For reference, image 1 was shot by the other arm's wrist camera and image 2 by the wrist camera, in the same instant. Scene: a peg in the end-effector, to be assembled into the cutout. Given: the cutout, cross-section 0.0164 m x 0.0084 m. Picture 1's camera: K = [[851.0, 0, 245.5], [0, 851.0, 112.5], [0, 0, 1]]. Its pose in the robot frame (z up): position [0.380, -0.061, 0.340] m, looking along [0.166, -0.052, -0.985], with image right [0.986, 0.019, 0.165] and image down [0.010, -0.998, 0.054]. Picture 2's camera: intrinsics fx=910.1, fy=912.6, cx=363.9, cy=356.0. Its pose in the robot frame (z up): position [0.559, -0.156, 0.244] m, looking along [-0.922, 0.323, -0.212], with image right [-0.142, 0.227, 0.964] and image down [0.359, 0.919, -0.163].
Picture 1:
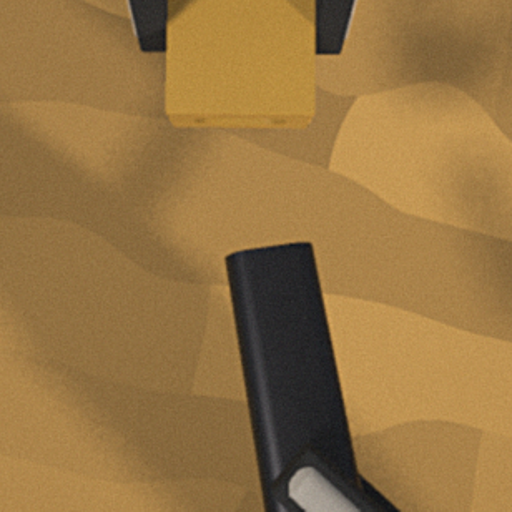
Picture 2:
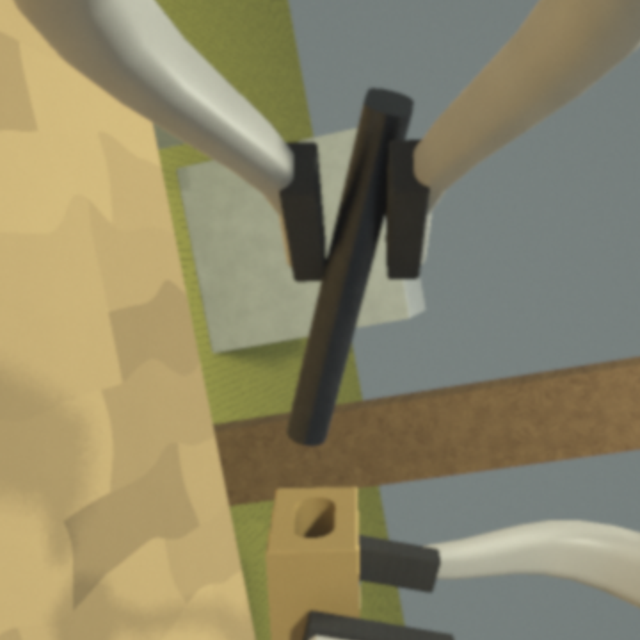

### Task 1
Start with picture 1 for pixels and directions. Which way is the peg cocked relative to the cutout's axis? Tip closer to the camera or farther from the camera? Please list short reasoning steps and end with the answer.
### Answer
If it were straight, the peg would be seen about 90° from end-on
It's seen about 76° from end-on
Its rear end leans 90 - 76 = 14° closer to the camera, so its tip points farther from the camera
Answer: farther

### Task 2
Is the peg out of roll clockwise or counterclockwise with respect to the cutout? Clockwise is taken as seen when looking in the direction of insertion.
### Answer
clockwise

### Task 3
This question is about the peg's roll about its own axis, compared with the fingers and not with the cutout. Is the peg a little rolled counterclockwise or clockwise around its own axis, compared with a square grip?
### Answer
clockwise

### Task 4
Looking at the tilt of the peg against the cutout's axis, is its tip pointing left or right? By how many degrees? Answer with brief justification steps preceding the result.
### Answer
Tip at (268, 251)
30 mm back along its center line: (301, 433)
If it were straight, that would be at (267, 432)
The difference has a component of 32.2 px right
At about 6.1 px/mm, that's 32.2 / 6.1 = 5.3 mm
Its rear end leans asin(5.3 / 30) = 10° that way, so its tip points left
Answer: left, 10°

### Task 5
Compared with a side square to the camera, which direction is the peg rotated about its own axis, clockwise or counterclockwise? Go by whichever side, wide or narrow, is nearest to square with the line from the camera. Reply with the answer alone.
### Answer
clockwise
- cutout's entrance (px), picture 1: (240, 121)
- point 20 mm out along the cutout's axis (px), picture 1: (238, 234)
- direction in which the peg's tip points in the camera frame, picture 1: [-0.16, -0.90, 0.39]
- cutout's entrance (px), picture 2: (314, 516)
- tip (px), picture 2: (309, 422)
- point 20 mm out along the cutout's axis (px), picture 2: (310, 424)
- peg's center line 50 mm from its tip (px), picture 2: (373, 166)
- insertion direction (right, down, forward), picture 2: [0.02, 0.94, 0.33]
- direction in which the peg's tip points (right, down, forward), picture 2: [-0.23, 0.85, 0.48]
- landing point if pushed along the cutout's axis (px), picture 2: (313, 530)
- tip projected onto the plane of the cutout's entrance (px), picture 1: (269, 121)

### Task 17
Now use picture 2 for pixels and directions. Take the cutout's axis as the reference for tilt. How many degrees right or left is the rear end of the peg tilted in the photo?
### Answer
14° right.
